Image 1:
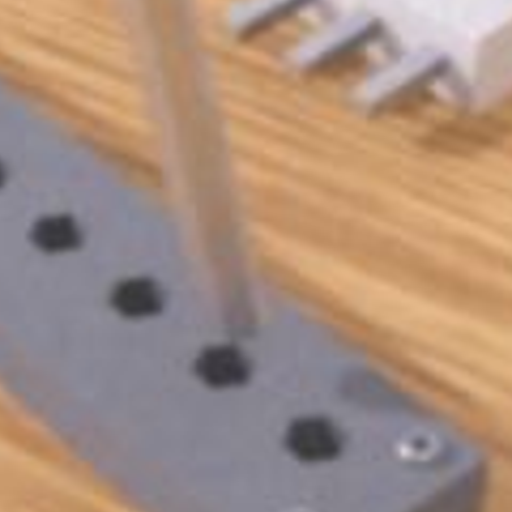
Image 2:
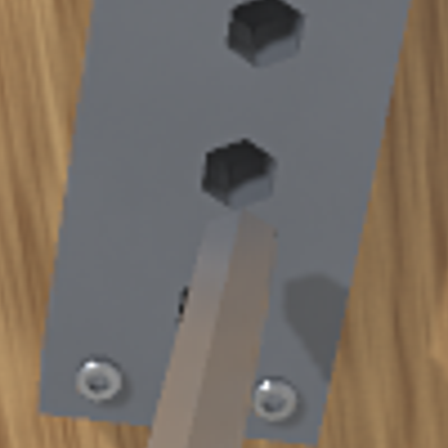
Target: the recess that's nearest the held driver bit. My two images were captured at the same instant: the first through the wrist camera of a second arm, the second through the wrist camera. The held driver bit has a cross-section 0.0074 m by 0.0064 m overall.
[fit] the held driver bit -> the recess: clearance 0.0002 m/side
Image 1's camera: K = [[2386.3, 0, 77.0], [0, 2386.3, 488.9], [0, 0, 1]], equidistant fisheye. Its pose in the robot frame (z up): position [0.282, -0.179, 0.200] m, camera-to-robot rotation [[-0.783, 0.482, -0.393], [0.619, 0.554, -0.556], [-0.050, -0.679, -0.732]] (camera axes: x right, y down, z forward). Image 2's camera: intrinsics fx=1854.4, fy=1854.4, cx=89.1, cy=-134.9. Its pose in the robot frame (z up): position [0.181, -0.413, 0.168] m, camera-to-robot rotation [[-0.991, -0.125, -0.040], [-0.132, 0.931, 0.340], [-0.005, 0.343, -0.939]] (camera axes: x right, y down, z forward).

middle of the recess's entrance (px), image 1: (224, 365)
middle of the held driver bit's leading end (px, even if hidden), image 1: (237, 322)
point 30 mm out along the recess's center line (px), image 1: (222, 162)
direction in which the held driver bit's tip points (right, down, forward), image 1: [0.21, 0.59, 0.78]
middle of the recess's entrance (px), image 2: (239, 174)
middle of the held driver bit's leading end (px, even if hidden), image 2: (241, 241)
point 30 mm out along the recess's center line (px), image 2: (265, 359)
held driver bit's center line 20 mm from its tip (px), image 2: (215, 358)
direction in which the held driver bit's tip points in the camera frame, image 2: [0.19, -0.29, 0.94]
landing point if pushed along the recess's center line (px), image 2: (235, 195)
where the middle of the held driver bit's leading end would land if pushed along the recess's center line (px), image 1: (237, 376)

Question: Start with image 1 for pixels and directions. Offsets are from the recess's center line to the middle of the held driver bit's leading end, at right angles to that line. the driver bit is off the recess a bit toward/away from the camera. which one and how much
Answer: toward, 1.7 mm

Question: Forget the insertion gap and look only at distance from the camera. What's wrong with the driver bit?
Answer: Too close to the camera.

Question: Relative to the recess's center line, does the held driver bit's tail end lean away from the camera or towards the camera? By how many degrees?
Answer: towards, 5.9°

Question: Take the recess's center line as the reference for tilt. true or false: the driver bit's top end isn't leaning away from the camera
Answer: true

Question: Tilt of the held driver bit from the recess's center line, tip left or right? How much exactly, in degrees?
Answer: right, 9.0°

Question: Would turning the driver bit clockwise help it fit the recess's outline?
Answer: Yes.

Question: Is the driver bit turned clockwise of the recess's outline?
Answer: No.

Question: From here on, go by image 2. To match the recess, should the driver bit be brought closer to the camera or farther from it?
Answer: Closer
